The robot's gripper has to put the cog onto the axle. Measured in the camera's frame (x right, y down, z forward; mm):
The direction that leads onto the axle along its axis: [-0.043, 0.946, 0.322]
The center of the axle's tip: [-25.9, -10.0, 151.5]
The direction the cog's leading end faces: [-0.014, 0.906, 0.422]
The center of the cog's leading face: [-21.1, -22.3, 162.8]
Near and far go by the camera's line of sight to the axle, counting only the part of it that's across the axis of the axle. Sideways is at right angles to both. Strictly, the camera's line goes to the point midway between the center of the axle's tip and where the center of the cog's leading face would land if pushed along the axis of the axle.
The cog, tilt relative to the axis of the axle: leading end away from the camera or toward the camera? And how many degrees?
5.9 degrees away
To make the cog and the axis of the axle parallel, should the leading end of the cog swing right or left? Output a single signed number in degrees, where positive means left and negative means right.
2.5
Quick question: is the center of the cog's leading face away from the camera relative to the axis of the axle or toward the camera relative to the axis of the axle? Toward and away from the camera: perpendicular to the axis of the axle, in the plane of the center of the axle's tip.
Away
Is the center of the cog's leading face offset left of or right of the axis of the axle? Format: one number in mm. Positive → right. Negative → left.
6.5
